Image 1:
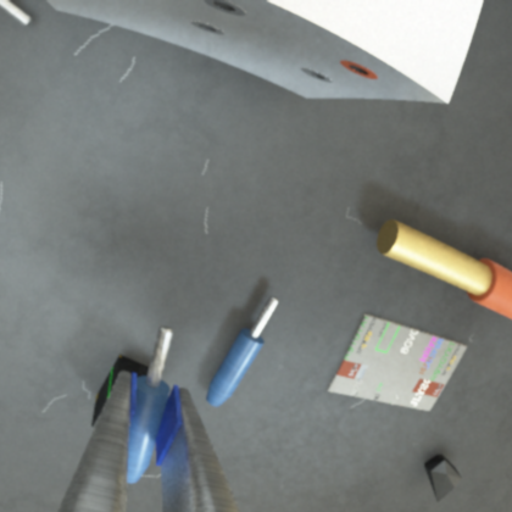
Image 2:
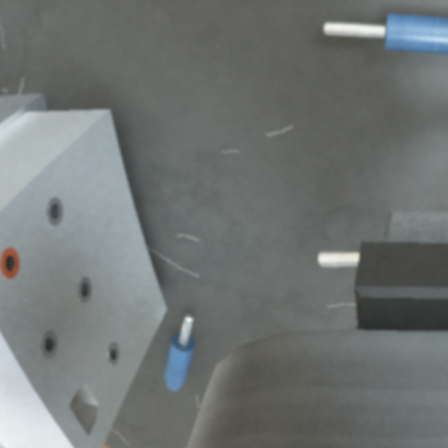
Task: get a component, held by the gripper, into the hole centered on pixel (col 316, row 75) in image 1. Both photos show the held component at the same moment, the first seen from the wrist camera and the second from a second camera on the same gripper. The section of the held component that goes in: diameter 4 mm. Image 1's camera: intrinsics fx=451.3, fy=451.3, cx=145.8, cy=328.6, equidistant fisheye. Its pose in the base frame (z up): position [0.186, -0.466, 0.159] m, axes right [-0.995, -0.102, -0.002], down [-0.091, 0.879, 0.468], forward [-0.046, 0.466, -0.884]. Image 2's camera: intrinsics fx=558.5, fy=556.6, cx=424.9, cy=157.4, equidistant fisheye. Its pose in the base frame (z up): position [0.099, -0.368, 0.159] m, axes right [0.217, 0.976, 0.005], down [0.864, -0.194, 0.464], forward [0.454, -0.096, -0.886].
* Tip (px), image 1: (166,327)
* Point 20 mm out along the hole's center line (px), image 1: (286,148)
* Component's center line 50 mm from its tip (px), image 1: (130,470)
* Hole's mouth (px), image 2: (55,211)
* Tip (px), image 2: (319,258)
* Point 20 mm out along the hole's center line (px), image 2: (113,215)
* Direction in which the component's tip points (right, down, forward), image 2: [-0.99, 0.05, 0.13]
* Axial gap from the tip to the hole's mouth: 74 mm
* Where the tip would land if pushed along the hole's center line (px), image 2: (66,244)
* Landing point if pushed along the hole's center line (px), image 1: (275,55)
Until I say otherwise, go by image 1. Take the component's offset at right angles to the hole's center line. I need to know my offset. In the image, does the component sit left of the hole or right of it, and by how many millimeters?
Left of it, 10 mm
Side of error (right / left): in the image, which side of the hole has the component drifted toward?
Left
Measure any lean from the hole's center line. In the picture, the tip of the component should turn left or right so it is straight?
right
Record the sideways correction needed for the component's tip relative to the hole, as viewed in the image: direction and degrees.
Right, 8°
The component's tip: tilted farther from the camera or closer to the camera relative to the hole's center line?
Farther
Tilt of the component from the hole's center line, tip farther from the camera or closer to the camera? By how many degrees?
Farther, 4°
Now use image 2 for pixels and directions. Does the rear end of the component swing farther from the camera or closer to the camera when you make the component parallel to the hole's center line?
Farther
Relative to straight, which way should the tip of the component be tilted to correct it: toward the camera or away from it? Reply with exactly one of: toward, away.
toward
